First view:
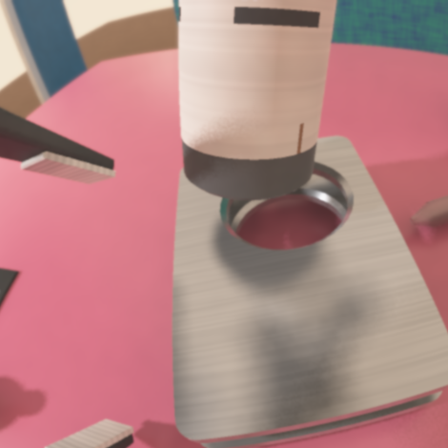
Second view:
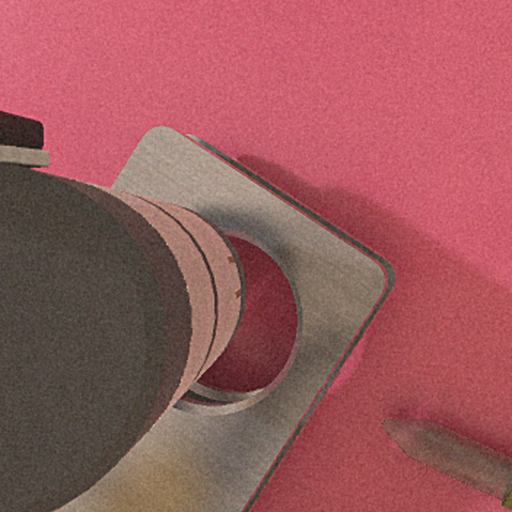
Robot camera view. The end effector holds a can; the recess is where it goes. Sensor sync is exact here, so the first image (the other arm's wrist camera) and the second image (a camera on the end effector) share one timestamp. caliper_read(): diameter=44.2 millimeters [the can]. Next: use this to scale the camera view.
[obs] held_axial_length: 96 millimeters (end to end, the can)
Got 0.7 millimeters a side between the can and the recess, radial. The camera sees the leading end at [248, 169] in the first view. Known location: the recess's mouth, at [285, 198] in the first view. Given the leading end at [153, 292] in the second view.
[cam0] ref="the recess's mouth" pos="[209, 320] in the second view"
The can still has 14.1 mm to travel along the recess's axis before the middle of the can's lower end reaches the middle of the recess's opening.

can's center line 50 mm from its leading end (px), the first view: [256, 21]
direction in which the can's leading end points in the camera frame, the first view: [-0.10, 0.75, 0.65]
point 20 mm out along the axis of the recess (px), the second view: [174, 330]
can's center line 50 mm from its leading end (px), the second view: [88, 311]
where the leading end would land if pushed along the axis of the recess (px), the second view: [179, 288]
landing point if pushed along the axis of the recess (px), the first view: [254, 199]
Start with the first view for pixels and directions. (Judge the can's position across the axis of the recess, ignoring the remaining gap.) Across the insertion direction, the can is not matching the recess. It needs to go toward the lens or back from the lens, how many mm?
Toward the lens, 2.2 mm.
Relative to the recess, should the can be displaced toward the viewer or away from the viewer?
Toward the viewer
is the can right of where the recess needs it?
no
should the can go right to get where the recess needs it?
yes
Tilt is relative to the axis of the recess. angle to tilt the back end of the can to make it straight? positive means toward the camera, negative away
+8.7°
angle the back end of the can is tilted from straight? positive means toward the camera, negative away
-8.7°
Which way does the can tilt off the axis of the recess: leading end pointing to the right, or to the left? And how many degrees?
left, 11.6 degrees
